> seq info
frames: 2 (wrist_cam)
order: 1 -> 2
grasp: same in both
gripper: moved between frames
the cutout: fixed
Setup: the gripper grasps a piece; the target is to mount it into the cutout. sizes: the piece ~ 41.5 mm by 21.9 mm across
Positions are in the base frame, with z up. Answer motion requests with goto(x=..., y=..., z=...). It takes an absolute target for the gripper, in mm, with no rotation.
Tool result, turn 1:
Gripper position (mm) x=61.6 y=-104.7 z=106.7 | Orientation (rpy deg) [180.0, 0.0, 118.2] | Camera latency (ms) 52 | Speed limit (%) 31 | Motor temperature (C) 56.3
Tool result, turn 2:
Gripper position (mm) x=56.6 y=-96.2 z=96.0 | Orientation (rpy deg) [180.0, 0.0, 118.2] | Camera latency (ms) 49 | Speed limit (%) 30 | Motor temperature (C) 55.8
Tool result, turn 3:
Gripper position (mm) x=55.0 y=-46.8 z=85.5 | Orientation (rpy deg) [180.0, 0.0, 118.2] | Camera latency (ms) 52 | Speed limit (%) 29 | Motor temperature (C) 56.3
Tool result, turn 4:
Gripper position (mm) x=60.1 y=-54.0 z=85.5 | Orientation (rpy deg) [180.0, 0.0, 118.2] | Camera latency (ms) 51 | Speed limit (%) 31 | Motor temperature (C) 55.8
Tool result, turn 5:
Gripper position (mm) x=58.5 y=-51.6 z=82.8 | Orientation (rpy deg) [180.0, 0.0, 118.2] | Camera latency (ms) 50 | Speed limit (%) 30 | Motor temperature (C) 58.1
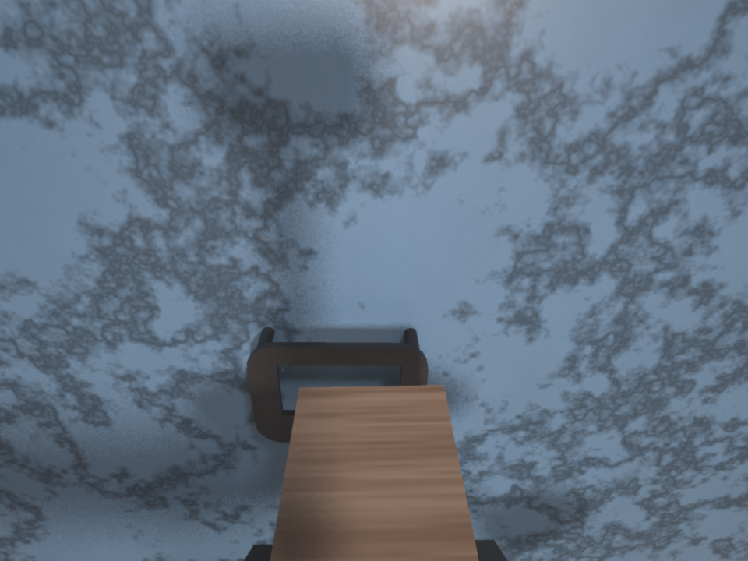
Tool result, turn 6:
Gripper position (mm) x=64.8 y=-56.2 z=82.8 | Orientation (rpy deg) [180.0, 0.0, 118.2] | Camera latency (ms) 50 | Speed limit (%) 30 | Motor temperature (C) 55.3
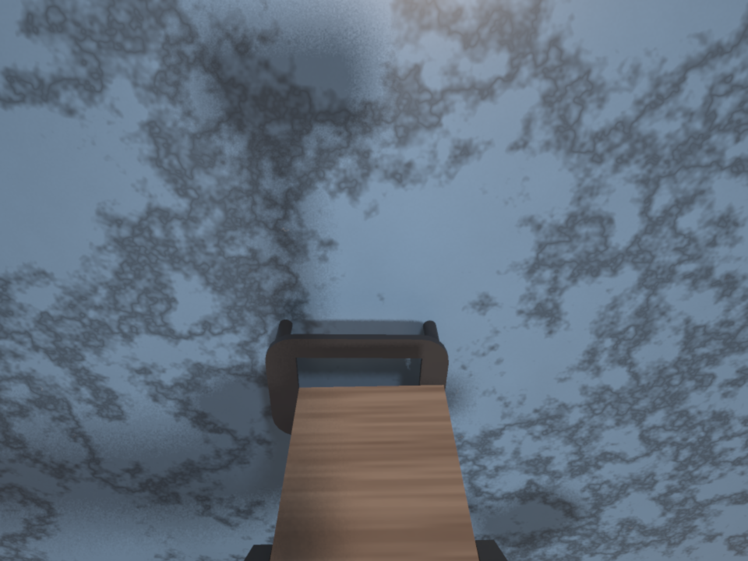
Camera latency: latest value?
50 ms
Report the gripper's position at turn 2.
x=56.6 y=-96.2 z=96.0
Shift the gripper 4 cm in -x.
goto(x=24.8, y=-56.2, z=82.8)
